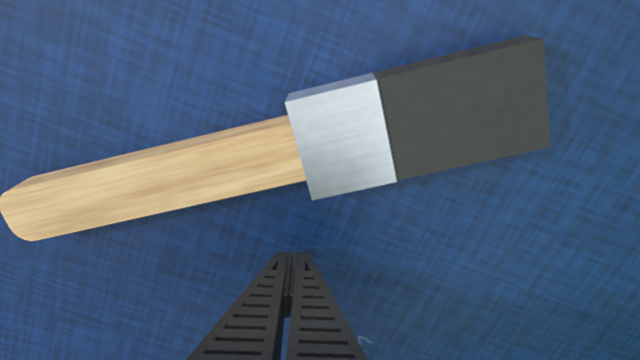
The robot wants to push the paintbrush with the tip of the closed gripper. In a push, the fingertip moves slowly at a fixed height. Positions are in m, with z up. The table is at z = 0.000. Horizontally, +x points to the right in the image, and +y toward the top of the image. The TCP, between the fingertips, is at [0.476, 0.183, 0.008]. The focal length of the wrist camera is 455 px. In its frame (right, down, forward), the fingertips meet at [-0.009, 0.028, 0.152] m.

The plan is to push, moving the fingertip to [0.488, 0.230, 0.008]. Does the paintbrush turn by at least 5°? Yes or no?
Yes

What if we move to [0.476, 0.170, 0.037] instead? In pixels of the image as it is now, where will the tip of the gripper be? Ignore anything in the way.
[286, 357]

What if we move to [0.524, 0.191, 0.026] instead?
[453, 274]
